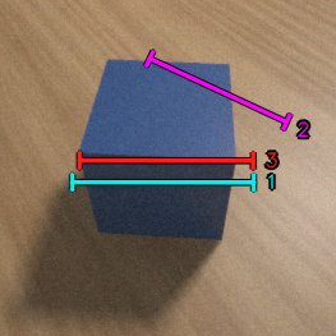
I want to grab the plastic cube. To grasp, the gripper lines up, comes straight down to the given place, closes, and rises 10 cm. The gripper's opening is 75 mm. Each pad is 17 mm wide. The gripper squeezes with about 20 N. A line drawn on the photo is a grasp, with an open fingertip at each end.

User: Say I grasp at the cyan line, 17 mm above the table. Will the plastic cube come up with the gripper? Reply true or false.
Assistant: true
